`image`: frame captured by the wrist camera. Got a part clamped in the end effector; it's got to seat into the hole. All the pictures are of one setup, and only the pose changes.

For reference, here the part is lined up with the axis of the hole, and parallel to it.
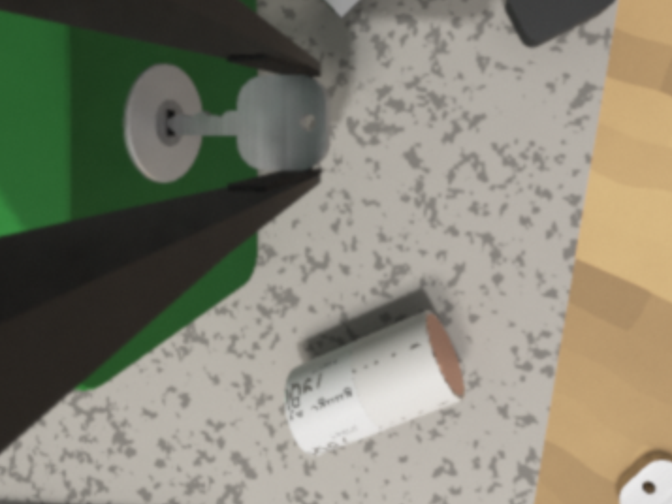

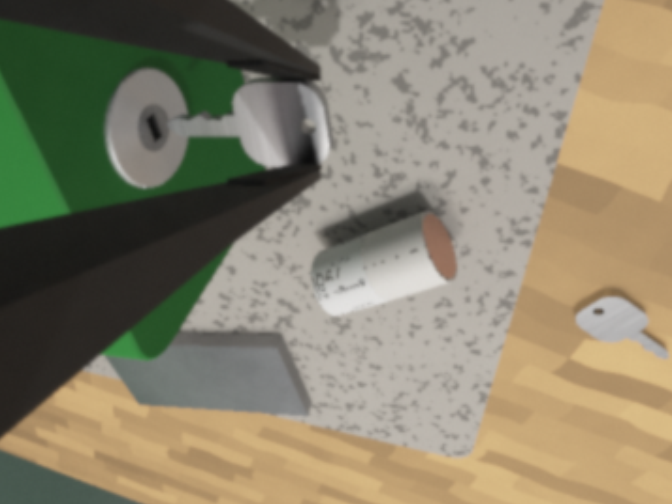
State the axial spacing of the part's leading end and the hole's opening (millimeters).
3.6
